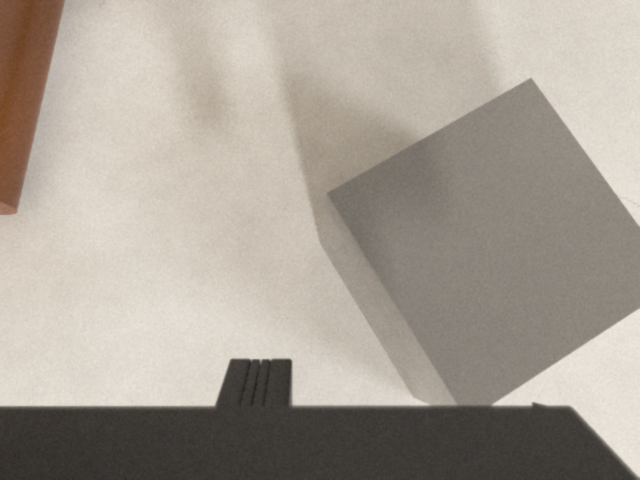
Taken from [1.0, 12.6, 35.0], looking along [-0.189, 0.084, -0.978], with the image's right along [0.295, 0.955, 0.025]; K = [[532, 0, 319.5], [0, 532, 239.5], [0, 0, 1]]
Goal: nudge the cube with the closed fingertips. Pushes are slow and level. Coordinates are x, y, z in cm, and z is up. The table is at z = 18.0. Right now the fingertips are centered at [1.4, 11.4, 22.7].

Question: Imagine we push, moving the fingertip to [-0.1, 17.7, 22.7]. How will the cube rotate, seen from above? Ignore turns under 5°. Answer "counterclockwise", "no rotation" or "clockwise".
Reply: no rotation
